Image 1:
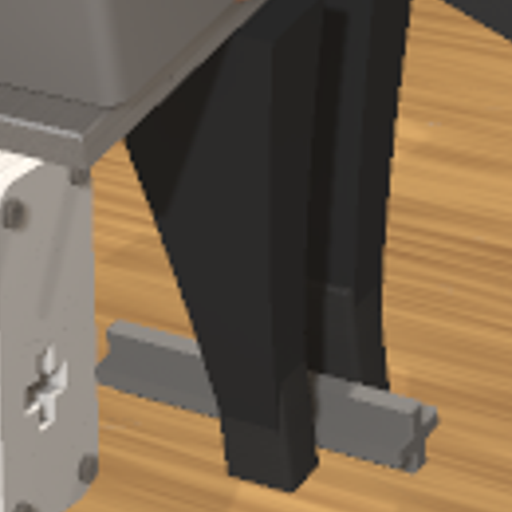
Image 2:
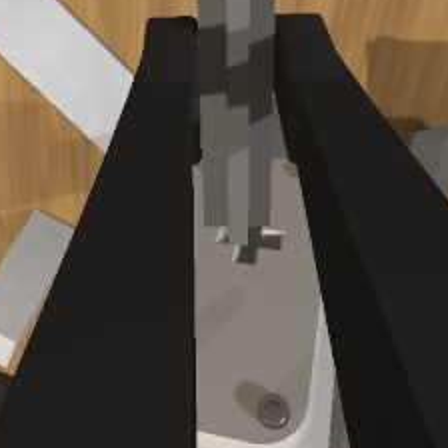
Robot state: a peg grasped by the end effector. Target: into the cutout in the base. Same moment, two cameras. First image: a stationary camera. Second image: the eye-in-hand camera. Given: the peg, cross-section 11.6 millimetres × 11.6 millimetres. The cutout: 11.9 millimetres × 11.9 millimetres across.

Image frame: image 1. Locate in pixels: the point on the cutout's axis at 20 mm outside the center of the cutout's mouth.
(163, 408)
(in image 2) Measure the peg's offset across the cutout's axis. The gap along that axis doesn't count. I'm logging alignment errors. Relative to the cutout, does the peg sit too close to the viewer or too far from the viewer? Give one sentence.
It sits too close to the viewer.
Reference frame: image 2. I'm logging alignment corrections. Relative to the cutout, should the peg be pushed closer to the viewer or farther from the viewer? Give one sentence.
It should be pushed farther from the viewer.
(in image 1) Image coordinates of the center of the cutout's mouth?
(46, 388)
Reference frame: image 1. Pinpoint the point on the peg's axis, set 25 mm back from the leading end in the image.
(257, 393)
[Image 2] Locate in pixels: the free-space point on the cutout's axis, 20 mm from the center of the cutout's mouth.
(238, 156)
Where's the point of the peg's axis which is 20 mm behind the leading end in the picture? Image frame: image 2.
(235, 128)
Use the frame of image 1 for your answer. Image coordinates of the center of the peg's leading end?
(114, 354)
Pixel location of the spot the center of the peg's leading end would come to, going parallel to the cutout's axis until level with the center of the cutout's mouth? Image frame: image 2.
(243, 269)
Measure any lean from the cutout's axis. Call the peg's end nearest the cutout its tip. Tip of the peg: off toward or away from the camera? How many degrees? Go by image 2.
Toward, 2°
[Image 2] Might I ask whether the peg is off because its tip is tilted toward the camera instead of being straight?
Yes
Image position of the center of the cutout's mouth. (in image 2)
(250, 236)
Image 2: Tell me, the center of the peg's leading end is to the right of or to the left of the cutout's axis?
left
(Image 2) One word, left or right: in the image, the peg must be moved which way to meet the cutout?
right
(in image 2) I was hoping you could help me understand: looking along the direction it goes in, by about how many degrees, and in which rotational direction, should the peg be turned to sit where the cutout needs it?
16° clockwise
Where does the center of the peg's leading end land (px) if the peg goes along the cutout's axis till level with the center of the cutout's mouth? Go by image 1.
(43, 342)
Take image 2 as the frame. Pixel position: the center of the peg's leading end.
(236, 221)
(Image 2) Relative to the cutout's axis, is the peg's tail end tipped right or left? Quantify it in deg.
6° right
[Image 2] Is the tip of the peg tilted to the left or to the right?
The tip is tilted to the left.
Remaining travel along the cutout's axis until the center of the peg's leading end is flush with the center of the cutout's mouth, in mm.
12 mm
